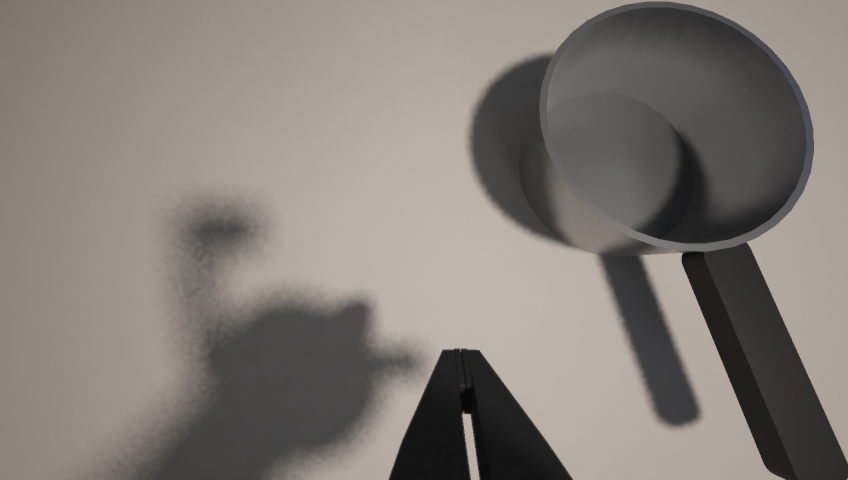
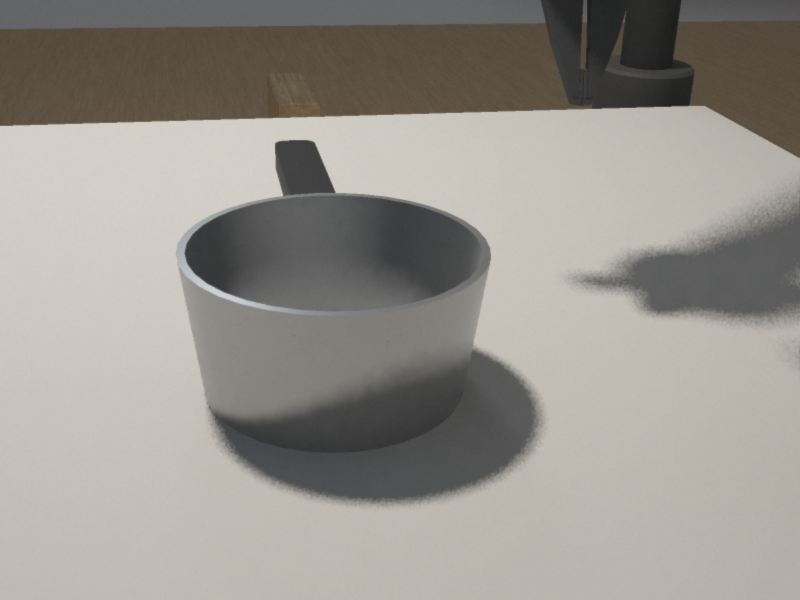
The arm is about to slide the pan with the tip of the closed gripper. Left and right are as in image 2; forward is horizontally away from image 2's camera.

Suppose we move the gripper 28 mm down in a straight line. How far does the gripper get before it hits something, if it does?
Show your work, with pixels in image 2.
Path of the gripper's tip: [581, 102] to [575, 158]
Height above the table: 101 mm to 72 mm
Nothing is in the way.
Answer: All the way
